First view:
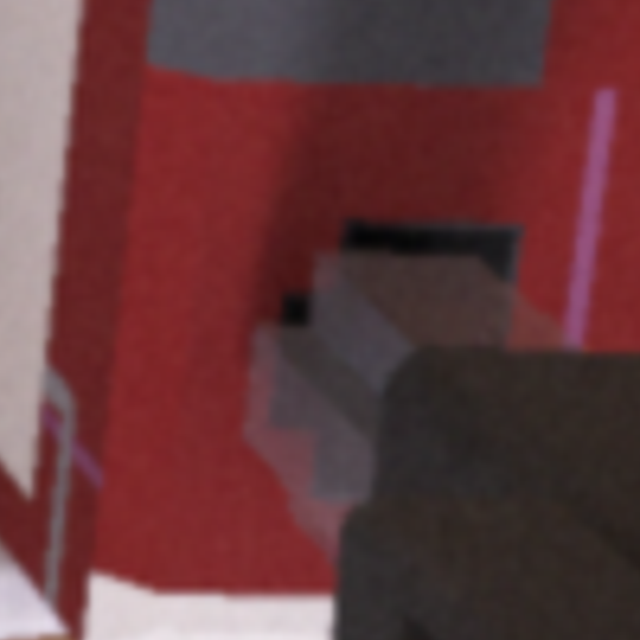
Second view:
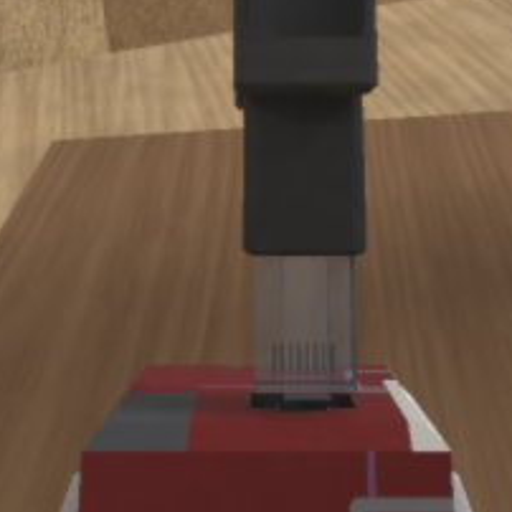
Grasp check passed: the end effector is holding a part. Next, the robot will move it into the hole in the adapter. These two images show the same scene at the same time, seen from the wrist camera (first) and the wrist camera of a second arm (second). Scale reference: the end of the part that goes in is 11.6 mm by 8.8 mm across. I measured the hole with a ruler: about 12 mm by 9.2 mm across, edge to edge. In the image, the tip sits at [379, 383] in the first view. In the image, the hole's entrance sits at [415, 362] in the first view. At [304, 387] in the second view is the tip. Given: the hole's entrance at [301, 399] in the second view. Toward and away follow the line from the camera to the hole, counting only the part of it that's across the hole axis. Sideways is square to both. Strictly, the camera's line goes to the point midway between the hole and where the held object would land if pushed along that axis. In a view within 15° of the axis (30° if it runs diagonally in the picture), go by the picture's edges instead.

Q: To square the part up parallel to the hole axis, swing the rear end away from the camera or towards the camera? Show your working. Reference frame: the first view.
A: Tip at [379, 383]
10 mm back along its center line: [467, 472]
If it were straight, that would be at [483, 473]
The difference has a component of 11.3 px towards the camera
At about 23.48 px/mm, that's 11.3 / 23.48 = 0.5 mm
Its rear end leans asin(0.5 / 10) = 3° that way, so its tip points away from the camera
Answer: away

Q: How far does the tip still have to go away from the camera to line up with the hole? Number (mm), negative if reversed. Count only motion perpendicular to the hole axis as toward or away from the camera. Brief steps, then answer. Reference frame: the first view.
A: The first view: tip at [379, 383], hole at [415, 362]
The second view: tip at [304, 387], hole at [301, 399]
Let g be the gap along the axis, d the offset away from the first view's camera, and s the offset downward in the first view
s ≈ 1.6 mm
In the first view it looks -0.5 mm out along the axis: 0.51 g + 0.86 d - 0.01 s = -0.5
In the second view it looks 1.3 mm out along the axis: 0.98 g + 0.17 d - 0.12 s = 1.3
Solving: g = 1.8 mm, d = -1.6 mm
Answer: 1.6

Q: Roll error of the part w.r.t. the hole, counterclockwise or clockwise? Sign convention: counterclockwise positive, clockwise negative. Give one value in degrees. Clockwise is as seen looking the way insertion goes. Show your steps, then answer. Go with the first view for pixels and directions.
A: Across its tip, its midline runs from [364, 511] to [394, 252]
Matched to the hole, that would run from [364, 511] to [395, 252]
So it's rolled about 0°
Answer: 0

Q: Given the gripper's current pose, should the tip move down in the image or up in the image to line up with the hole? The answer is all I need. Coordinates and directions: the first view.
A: up

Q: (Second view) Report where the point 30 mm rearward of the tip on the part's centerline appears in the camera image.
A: [301, 121]

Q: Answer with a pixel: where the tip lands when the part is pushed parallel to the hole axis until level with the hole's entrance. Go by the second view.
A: [304, 404]

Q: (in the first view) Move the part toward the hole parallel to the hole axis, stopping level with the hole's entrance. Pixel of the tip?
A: [362, 368]

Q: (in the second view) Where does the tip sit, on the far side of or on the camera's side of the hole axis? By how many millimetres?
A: camera's side, 2.2 mm
